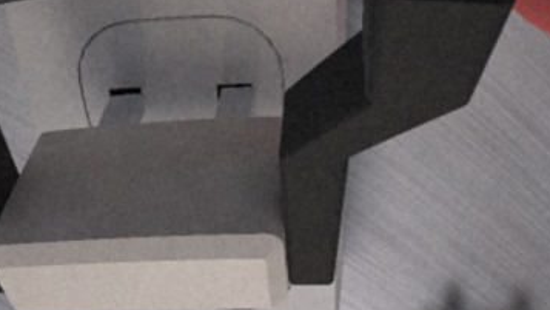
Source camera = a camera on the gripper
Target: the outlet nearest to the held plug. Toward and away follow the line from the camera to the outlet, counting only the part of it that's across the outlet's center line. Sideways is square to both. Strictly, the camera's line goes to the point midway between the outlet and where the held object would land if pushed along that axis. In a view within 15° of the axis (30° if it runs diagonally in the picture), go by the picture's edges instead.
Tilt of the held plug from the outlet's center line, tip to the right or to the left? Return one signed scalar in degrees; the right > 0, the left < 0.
-7
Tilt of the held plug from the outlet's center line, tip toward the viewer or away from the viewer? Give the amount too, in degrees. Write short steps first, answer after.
If it were straight, the held plug would be seen about 30° from end-on
It's seen about 35° from end-on
Its tail end leans 35 - 30 = 5° away from the viewer, so its tip points toward the viewer
Answer: 5° toward
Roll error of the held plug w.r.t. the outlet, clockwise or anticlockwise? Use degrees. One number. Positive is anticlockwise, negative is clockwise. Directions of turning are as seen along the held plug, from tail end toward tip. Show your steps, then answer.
Across its tip, its midline runs from (113, 103) to (256, 94)
Matched to the outlet, that would run from (113, 103) to (256, 94)
So it's rolled about 0°
Answer: 0
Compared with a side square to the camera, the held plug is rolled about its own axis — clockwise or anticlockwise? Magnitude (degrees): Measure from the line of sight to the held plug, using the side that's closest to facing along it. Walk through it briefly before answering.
Across its tip, its midline runs from (113, 103) to (256, 94)
Square to the camera, that would run from (112, 79) to (252, 118)
So it's rolled about 23° anticlockwise
Answer: 23° anticlockwise
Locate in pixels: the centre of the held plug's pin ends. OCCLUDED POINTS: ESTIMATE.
(183, 97)
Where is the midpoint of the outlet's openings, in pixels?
(179, 95)
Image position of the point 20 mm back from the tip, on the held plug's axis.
(163, 161)
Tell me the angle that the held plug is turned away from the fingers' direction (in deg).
90
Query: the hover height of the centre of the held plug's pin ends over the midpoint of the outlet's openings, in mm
1.2
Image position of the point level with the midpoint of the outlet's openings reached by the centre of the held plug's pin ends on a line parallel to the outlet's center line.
(184, 95)
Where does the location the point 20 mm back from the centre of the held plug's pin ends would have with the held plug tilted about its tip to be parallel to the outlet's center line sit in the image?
(153, 149)
